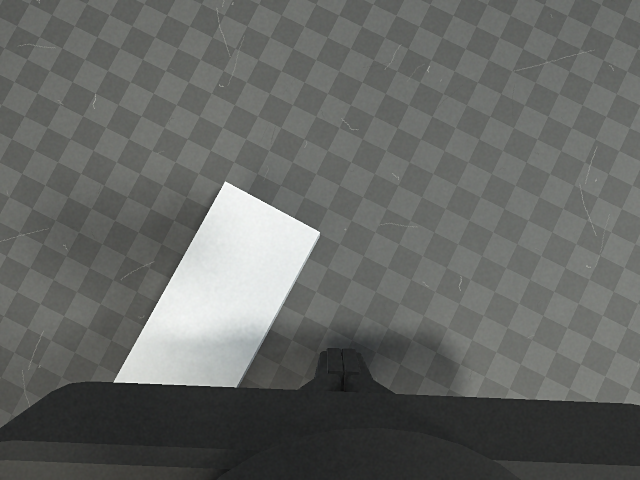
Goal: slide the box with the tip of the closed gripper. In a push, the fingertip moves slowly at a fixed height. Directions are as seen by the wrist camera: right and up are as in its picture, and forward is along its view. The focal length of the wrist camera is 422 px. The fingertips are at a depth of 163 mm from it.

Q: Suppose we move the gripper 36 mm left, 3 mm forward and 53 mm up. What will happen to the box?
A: It slides, and turns counterclockwise by about 35° (seen from above).
